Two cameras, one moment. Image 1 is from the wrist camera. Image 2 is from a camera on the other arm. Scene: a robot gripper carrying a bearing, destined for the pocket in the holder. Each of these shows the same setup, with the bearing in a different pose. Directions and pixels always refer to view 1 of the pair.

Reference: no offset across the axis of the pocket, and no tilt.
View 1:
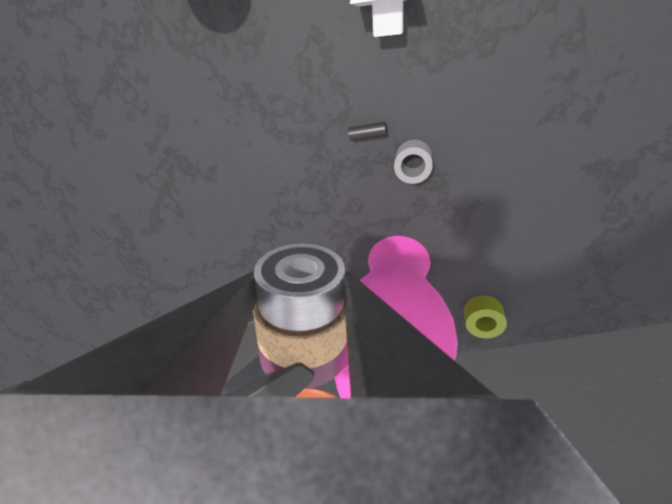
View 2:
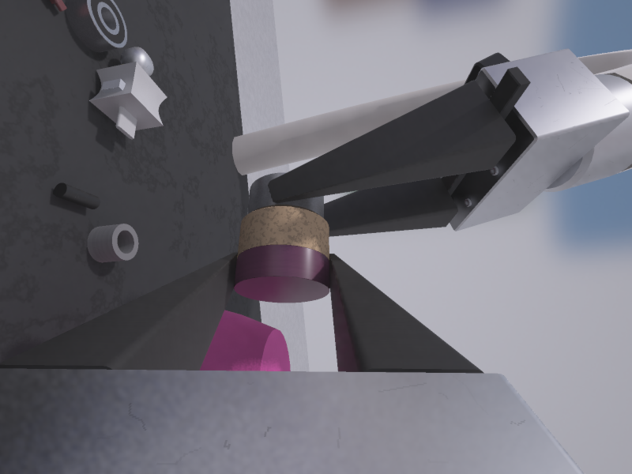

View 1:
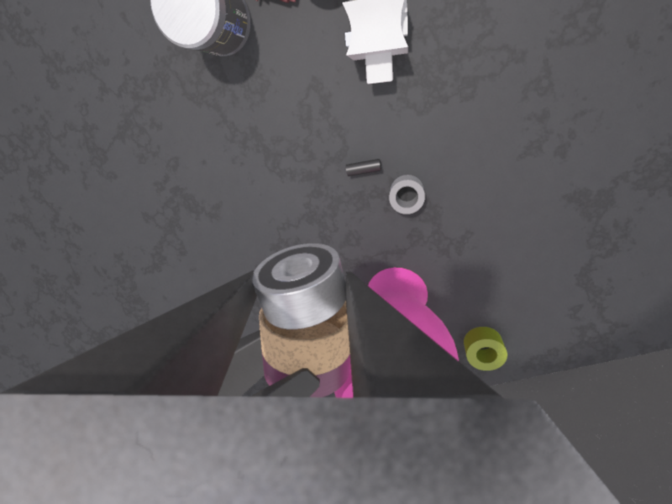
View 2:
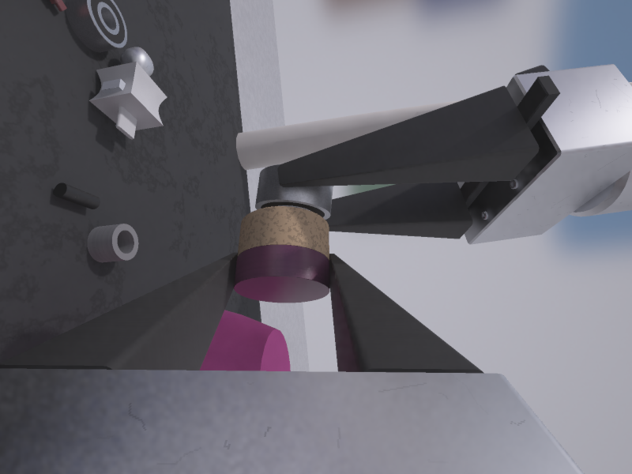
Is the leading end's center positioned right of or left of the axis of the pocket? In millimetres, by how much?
Left, 0.2 mm
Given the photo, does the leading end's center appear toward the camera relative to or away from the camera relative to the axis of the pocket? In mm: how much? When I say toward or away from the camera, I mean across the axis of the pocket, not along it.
Toward, 3.9 mm
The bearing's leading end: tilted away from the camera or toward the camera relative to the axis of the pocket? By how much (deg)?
Away, 5°
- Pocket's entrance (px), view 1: [306, 311]
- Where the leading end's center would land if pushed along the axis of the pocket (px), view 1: [306, 315]
